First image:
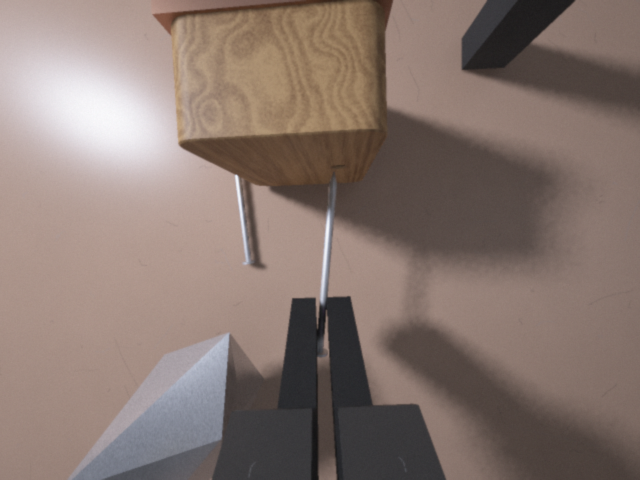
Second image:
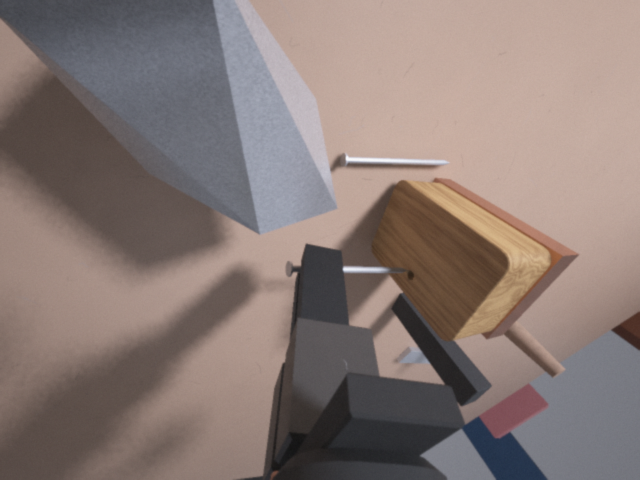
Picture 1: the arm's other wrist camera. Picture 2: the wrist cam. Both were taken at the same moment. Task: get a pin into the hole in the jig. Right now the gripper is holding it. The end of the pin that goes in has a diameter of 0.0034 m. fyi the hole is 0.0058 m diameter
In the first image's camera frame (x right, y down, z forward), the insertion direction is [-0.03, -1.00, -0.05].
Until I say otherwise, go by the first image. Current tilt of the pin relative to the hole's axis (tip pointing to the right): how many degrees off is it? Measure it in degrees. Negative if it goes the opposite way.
6

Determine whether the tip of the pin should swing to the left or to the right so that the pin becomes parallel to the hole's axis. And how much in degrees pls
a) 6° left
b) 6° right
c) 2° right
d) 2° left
a

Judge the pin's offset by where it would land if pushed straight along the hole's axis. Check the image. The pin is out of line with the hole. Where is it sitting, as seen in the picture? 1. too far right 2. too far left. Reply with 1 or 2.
2

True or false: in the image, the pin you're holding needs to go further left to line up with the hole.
False

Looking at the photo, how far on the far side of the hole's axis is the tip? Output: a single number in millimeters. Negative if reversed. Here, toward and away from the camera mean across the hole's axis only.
2.6

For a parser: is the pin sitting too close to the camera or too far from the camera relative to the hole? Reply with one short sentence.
It is too far from the camera.

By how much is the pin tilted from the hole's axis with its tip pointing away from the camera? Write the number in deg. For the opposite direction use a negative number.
1
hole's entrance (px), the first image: (339, 166)
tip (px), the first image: (334, 171)
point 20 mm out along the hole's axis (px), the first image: (340, 215)
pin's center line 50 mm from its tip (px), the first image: (324, 287)
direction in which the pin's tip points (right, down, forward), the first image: [0.08, -1.00, -0.05]
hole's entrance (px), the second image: (409, 275)
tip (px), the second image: (407, 270)
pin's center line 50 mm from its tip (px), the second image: (339, 269)
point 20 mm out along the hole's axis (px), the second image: (383, 278)
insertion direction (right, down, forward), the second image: [0.91, -0.02, 0.42]
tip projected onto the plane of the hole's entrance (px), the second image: (408, 270)
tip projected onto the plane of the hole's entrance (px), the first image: (333, 168)

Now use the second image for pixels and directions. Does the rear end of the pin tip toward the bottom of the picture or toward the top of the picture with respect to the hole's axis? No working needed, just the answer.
up

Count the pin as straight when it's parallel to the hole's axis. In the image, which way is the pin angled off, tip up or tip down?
Tip down
